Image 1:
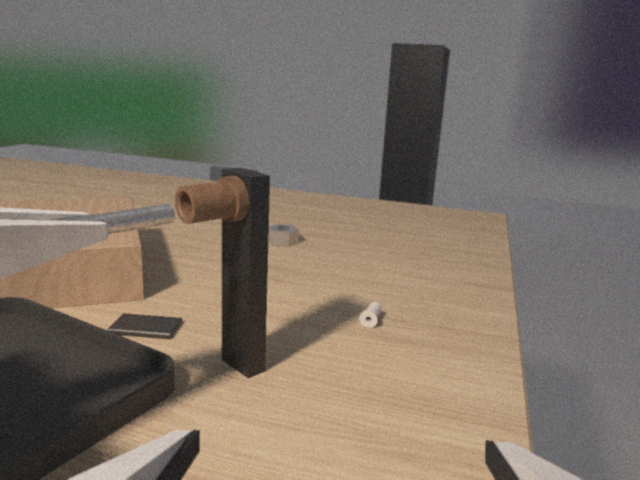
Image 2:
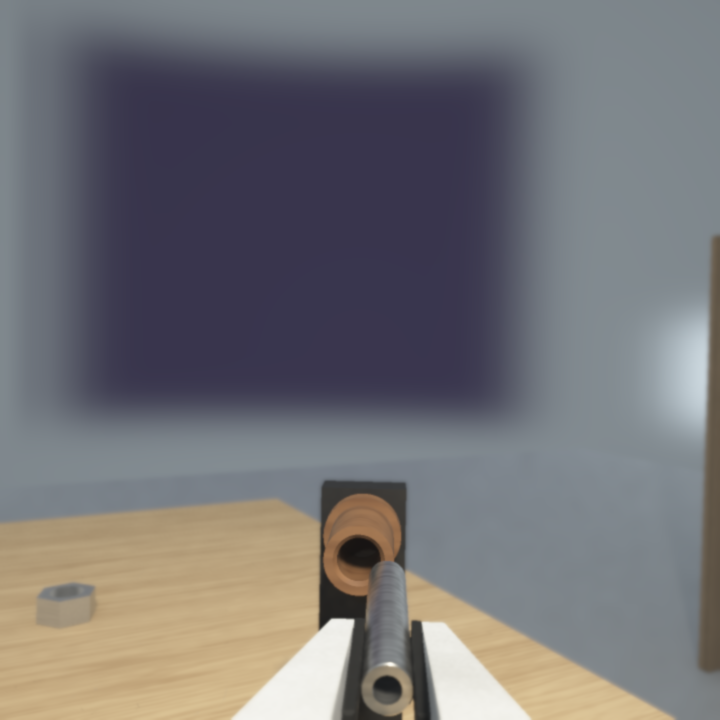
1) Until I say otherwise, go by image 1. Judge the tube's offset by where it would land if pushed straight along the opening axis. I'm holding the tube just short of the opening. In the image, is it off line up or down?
down

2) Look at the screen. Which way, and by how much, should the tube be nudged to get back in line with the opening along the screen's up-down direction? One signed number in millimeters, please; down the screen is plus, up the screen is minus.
-2.7 mm

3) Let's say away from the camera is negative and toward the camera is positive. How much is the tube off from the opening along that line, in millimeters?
+6.5 mm

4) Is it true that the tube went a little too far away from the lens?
No
